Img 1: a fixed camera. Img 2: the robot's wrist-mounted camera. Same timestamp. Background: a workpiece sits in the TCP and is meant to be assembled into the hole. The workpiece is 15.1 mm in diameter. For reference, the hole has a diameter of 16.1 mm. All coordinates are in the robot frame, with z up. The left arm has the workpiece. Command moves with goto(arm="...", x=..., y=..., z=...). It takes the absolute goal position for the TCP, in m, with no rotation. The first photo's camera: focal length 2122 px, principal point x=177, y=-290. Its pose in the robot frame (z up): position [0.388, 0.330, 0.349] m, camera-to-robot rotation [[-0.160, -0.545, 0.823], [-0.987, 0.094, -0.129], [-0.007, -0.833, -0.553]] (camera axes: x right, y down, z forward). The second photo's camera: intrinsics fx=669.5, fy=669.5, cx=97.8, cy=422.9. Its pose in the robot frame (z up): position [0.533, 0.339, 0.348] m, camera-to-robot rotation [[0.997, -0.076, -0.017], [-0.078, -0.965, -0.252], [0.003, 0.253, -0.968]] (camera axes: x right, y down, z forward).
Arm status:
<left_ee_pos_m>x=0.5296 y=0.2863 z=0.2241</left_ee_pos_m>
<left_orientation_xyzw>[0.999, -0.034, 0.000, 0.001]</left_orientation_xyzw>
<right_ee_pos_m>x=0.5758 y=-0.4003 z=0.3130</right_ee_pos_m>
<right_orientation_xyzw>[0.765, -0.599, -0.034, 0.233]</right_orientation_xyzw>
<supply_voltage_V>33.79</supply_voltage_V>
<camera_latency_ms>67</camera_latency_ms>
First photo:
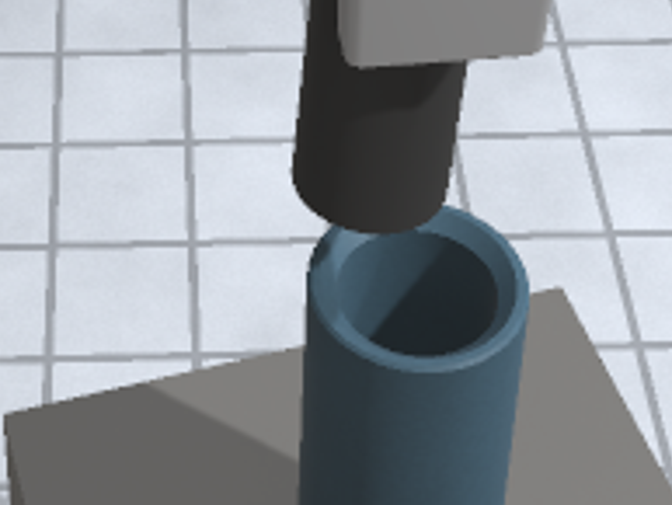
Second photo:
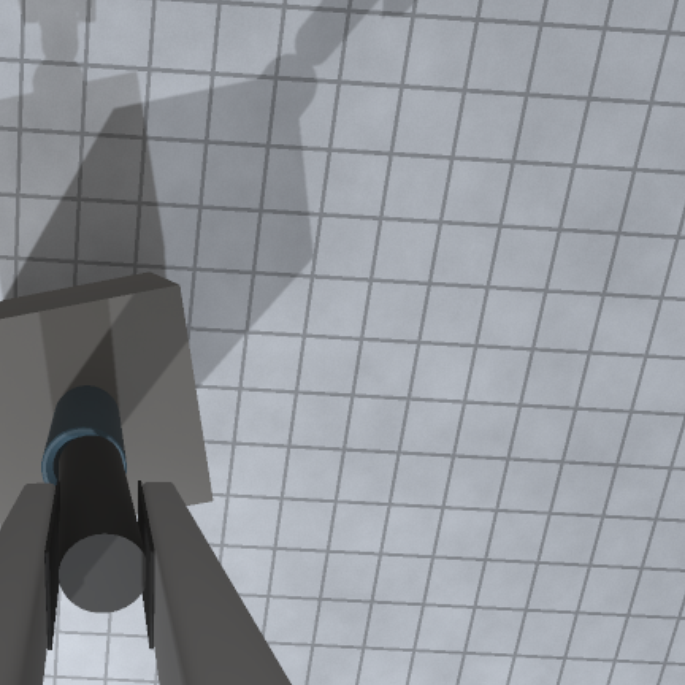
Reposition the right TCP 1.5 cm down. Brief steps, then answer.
Now at x=0.5758 y=-0.4003 z=0.3130
Move by x=0.0000 y=0.0000 z=-0.0150
x: 0.5758 + 0.0000 = 0.5758
y: -0.4003 + 0.0000 = -0.4003
z: 0.3130 - 0.0150 = 0.2980
So: goto(arm="right", x=0.5758, y=-0.4003, z=0.2980)
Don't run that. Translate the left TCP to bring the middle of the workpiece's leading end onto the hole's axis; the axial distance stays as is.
goto(arm="left", x=0.5274, y=0.2814, z=0.2241)
